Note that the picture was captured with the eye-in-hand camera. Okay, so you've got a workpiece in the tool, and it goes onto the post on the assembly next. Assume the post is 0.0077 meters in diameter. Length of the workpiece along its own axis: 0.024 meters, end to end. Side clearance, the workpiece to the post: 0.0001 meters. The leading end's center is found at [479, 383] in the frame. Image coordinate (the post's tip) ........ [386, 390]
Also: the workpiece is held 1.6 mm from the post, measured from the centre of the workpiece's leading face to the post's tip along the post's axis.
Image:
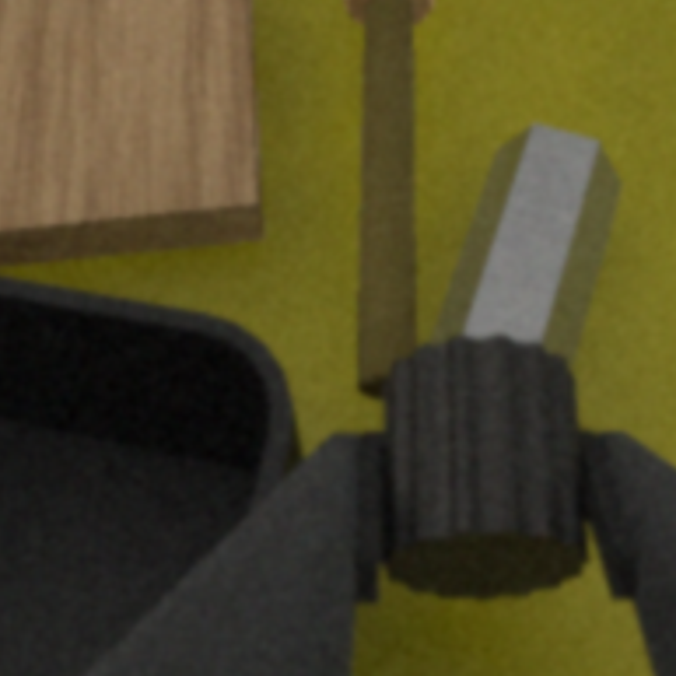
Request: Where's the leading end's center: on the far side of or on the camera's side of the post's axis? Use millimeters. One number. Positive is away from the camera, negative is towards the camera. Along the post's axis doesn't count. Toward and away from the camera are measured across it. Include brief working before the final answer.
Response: Leading end at [479, 383], post at [386, 390]
Gap along the axis ≈ 1.6 mm
Pushed straight on, it lands at [478, 372]
Its miss has a component of 17.4 px towards the camera
Scale that way ≈ 3.37 px/mm
Offset = 17.4 / 3.37 = 5.2 mm
=> -5.2

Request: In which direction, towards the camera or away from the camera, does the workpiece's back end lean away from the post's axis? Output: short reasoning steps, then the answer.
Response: Leading end at [479, 383]
20 mm back along its center line: [484, 536]
If it were straight, that would be at [484, 540]
The difference has a component of 3.9 px towards the camera
At about 2.59 px/mm, that's 3.9 / 2.59 = 1.5 mm
Its back end leans asin(1.5 / 20) = 4° that way, so its leading end points away from the camera
=> towards

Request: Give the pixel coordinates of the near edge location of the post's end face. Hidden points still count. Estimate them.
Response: [385, 379]

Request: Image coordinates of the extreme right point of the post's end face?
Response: [412, 390]

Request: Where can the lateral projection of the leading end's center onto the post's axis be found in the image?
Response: [386, 402]
